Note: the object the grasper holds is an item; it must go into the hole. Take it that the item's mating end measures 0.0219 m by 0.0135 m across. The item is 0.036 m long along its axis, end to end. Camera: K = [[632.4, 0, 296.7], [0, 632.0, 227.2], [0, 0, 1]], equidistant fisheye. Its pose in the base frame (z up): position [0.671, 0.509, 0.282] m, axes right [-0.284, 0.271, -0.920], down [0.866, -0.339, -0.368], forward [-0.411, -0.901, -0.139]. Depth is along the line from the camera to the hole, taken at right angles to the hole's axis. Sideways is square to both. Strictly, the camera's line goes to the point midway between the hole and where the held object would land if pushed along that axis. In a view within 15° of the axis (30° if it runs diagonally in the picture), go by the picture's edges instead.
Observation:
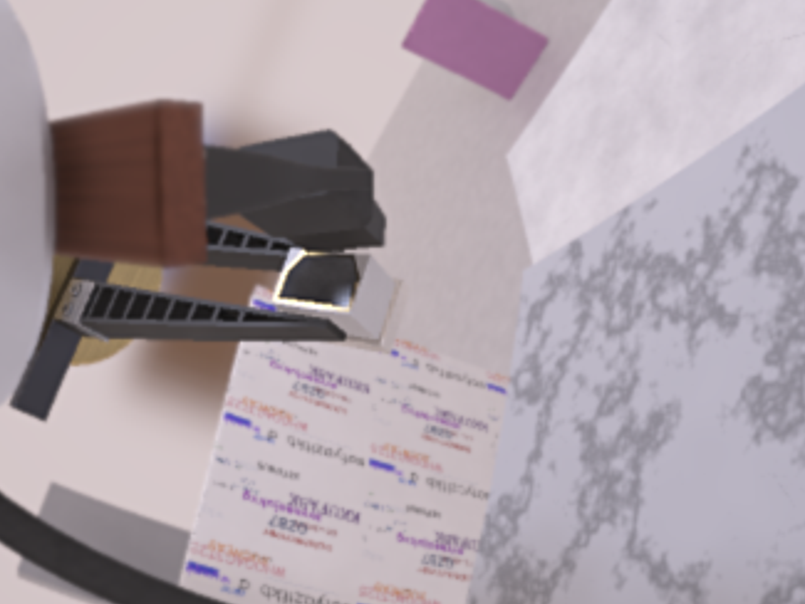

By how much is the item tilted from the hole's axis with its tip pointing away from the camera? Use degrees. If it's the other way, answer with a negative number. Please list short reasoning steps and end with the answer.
Tip at (347, 226)
20 mm back along its center line: (312, 196)
If it were straight, that would be at (311, 184)
The difference has a component of 8.6 px closer to the camera
At about 2.9 px/mm, that's 8.6 / 2.9 = 3.0 mm
Its rear end leans asin(3.0 / 20) = 9° that way, so its tip points farther from the camera
Final answer: 9
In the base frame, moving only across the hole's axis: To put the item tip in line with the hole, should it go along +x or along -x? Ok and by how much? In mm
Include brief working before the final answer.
Move right ≈ -15.0 mm, along [-0.80, 0.44, -0.41]
Move farther from the camera ≈ -4.6 mm, along [-0.60, -0.59, 0.54]
x: -15.0 × -0.8 + -4.6 × -0.6 = 14.8 mm
Final answer: 14.8 mm +x
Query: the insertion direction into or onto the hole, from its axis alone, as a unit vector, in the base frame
[0.00, -0.68, -0.74]
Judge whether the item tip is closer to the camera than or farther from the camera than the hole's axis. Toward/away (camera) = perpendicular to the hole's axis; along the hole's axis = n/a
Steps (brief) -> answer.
Tip at (347, 226), hole at (319, 279)
Gap along the axis ≈ 2.1 mm
Pushed straight in, it lands at (351, 230)
Its miss has a component of 13.2 px farther from the camera
Scale that way ≈ 2.89 px/mm
Offset = 13.2 / 2.89 = 4.6 mm
Final answer: Farther
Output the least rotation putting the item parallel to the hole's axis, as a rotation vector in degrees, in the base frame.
[4, -7, 6]
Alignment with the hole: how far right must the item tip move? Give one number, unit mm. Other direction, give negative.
-15.0
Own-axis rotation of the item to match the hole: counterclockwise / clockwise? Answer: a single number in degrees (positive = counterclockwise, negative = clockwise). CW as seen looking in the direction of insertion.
-11
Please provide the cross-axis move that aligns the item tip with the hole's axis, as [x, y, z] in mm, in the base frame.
[14.7, -3.9, 3.6]
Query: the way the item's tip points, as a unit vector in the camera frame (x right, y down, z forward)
[0.48, 0.35, 0.80]
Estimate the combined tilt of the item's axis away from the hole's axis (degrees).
10
